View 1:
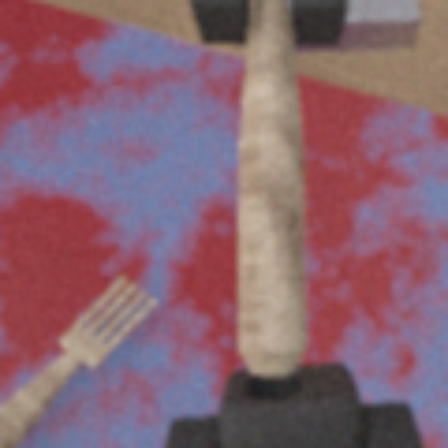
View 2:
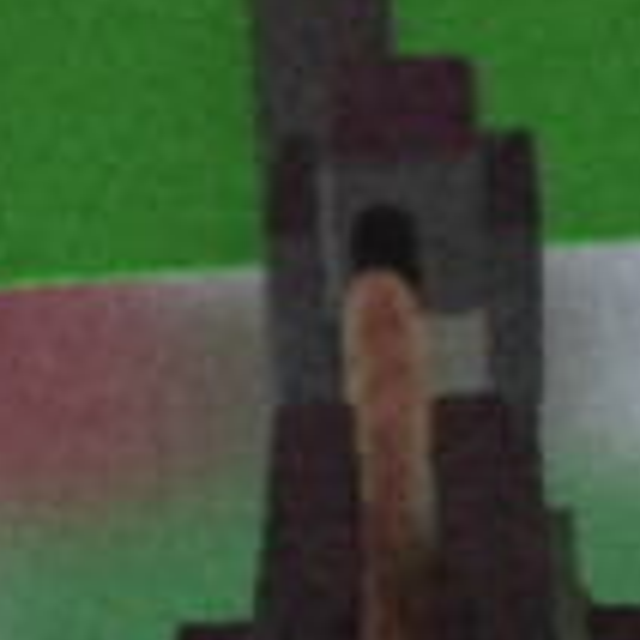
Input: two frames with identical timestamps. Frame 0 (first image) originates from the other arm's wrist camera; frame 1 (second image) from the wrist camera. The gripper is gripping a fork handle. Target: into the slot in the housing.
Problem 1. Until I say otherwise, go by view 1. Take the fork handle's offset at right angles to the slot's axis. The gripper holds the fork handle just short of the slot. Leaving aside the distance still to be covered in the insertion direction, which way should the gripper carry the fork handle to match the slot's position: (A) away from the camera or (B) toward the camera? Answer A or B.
A
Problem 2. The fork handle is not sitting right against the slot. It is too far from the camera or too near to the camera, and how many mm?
Too near to the camera, by 7.3 mm.
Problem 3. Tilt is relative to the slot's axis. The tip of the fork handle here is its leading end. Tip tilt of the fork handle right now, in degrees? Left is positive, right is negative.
+3°
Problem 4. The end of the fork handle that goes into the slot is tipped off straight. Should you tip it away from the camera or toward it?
away
